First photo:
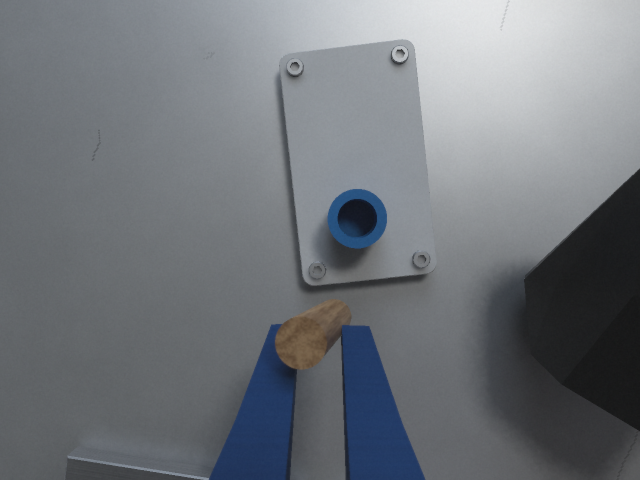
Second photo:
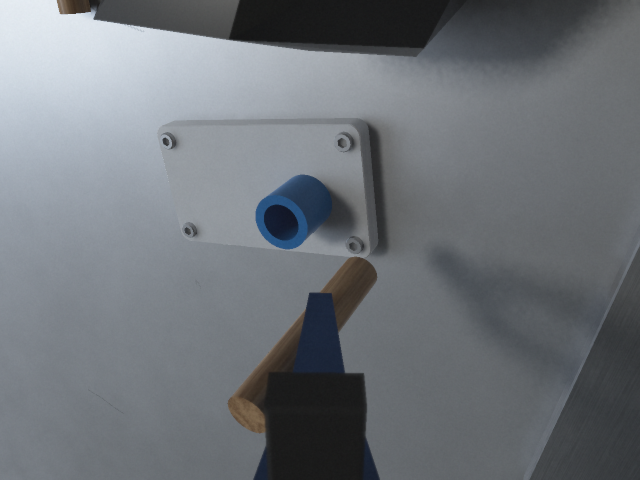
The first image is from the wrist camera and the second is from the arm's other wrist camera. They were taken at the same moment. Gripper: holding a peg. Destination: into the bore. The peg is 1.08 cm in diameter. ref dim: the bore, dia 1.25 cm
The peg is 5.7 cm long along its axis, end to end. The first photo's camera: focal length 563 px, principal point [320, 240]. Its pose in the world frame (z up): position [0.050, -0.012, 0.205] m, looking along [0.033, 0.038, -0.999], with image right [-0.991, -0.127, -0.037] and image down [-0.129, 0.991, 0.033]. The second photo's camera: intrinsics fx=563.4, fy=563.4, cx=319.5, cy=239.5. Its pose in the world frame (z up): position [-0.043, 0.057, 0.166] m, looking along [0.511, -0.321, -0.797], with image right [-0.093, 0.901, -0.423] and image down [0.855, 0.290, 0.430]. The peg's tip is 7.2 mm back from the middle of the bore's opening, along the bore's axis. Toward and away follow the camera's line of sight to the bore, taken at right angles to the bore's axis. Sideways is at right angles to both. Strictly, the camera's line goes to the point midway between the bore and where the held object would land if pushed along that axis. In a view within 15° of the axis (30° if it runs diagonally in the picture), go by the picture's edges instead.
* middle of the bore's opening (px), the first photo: [357, 218]
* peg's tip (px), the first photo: [333, 316]
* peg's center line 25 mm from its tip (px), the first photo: [322, 325]
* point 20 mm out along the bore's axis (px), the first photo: [359, 218]
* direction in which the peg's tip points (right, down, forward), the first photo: [0.14, 0.04, 0.99]
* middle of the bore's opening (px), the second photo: [280, 222]
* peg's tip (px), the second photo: [360, 272]
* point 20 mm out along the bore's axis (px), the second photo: [247, 250]
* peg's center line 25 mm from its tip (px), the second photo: [319, 324]
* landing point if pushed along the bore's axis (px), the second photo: [369, 260]
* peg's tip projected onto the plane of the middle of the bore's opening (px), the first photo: [334, 312]
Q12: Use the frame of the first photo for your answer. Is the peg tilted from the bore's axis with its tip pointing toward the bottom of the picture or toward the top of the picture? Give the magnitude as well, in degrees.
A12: 4.2° down
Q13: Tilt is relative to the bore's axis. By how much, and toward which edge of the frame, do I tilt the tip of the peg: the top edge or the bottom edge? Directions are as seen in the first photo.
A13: 4.2° toward the top edge
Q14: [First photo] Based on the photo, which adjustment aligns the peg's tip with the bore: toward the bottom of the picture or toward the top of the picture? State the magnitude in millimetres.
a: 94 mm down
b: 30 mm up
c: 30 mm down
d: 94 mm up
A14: b
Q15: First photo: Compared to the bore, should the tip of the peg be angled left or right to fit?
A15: Left.
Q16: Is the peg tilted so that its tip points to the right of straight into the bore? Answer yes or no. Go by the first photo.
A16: yes
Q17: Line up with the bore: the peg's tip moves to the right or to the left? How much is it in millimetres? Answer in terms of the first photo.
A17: 7 mm right
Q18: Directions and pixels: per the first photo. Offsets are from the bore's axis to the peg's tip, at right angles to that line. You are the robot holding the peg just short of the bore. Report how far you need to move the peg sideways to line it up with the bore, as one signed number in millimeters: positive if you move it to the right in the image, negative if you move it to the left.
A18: +7 mm
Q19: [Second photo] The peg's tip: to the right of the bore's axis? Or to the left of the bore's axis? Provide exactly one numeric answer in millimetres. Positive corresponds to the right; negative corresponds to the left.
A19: 28
